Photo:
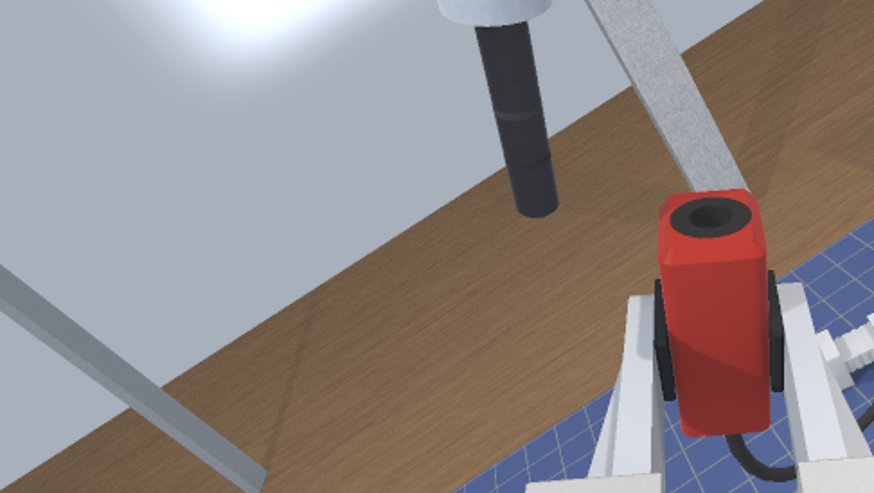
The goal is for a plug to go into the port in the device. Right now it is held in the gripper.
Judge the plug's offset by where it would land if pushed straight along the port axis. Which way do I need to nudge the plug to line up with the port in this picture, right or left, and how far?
Right, 25.5 mm
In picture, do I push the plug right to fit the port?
Yes
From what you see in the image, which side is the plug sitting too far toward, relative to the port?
The left
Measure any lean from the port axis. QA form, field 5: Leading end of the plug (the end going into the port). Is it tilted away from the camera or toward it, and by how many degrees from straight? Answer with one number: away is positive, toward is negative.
9°
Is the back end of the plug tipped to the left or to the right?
right
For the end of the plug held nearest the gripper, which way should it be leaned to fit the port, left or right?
left
